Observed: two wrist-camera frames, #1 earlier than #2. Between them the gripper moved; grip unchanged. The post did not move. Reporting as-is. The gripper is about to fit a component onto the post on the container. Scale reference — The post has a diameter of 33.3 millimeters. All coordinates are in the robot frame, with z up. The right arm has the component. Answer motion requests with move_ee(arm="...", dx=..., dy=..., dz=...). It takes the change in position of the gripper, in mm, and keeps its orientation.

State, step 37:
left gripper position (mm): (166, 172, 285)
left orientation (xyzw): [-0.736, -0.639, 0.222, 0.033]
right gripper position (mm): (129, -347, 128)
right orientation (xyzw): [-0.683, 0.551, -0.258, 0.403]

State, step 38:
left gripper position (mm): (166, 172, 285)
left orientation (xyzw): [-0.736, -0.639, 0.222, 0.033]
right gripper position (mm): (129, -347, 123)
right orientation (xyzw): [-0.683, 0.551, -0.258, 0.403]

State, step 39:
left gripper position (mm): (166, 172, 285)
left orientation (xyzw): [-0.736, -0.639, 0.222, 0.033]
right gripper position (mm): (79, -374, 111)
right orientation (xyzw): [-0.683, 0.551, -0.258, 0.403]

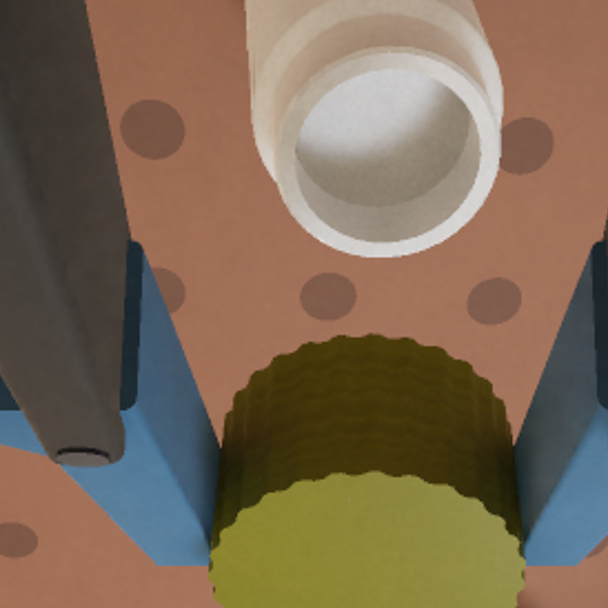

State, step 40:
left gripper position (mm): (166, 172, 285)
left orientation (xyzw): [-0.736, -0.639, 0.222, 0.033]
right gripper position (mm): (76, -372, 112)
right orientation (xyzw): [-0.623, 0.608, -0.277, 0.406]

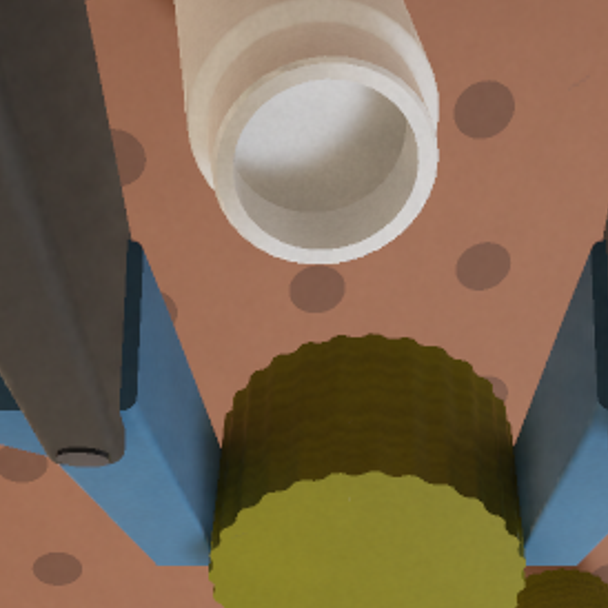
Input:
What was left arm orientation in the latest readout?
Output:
[-0.736, -0.639, 0.222, 0.033]
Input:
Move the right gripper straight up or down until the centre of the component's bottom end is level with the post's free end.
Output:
move_ee(arm="right", dx=0, dy=0, dz=-37)
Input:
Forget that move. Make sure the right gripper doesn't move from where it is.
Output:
move_ee(arm="right", dx=0, dy=0, dz=0)
